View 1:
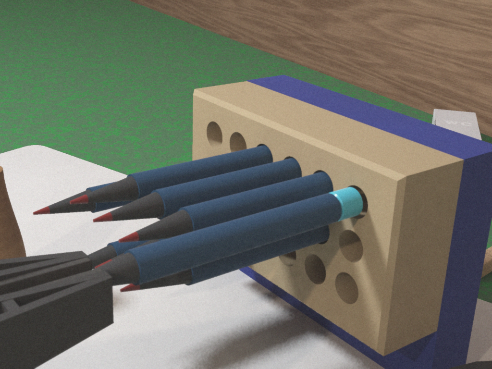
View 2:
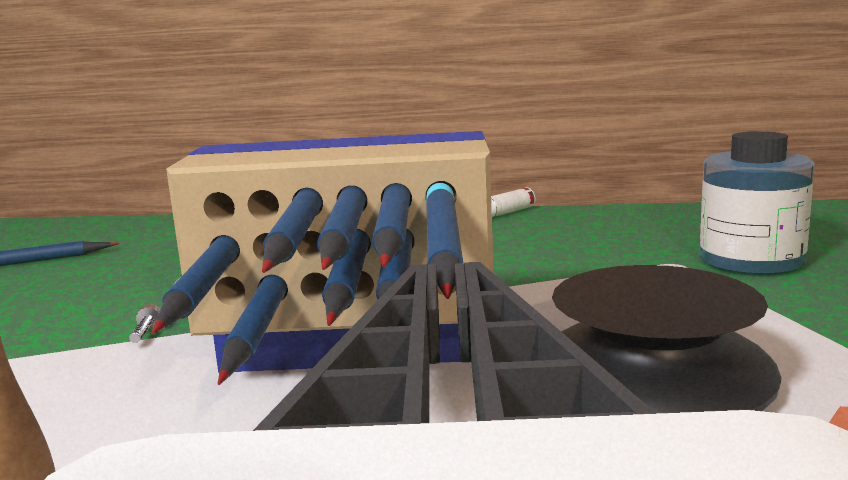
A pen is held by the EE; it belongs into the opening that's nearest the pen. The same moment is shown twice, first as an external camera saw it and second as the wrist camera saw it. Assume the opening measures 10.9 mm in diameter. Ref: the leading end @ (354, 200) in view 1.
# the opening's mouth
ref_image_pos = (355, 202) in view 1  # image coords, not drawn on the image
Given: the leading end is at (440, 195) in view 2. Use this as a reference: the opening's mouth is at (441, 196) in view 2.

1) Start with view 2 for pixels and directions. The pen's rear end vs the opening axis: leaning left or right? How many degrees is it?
0 deg
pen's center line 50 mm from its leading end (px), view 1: (226, 239)
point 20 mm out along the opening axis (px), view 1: (307, 216)
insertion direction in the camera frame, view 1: [0.80, -0.20, 0.57]
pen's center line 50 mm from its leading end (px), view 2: (443, 234)
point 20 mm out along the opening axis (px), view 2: (441, 210)
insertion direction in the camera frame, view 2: [0.01, -0.28, 0.96]
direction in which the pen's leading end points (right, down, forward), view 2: [0.00, -0.28, 0.96]
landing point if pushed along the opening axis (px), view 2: (440, 195)
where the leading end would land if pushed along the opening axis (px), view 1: (354, 200)
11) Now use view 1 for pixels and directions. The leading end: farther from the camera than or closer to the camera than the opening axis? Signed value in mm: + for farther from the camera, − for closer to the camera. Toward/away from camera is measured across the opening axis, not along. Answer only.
0
